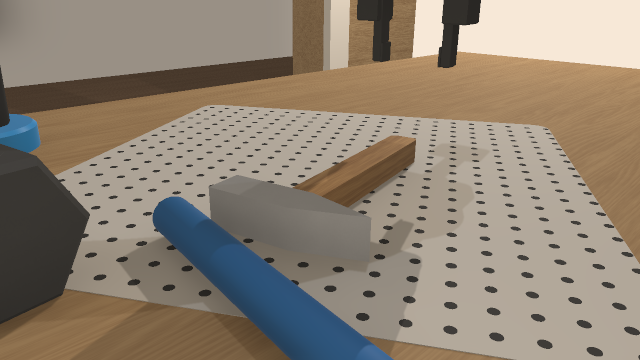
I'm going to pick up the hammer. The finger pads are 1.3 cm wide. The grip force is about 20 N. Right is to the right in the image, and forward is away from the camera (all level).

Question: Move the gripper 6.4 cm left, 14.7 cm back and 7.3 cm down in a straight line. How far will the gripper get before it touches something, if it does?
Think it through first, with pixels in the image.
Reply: Path of the gripper's tip: [412, 63] to [326, 244]
Height above the table: 7.5 cm to 0.2 cm
After 13.8 cm, a finger hits the hammer at [323, 181].
Answer: About 13.8 cm
